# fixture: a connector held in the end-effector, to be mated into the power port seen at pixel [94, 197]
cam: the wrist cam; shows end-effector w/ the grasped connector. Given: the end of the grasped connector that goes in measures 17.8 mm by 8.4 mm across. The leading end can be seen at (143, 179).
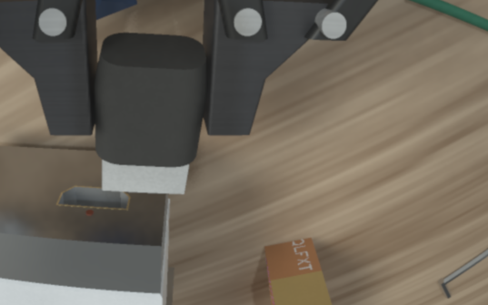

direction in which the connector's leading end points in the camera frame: [-0.06, 0.80, 0.60]
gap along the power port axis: 14.2 mm
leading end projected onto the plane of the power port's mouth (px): (143, 228)
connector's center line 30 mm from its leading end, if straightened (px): (142, 50)
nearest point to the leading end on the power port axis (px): (91, 150)

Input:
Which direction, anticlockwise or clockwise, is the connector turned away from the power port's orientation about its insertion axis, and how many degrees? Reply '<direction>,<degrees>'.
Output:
anticlockwise,4.7

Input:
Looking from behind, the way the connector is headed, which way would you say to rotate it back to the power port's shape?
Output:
Clockwise.

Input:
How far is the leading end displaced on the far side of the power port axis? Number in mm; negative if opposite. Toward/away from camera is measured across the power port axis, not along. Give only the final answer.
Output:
-13.9

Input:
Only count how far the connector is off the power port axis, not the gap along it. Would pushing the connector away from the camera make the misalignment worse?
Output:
No

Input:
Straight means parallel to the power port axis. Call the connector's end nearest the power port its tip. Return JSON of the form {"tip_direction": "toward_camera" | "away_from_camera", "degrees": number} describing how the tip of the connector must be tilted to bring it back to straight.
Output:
{"tip_direction": "toward_camera", "degrees": 13.6}

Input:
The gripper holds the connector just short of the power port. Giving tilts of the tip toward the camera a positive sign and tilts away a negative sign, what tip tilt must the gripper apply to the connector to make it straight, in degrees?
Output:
+13.6°

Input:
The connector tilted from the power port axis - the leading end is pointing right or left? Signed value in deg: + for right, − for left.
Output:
-2.4

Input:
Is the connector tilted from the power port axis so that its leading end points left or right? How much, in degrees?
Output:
left, 2.4°
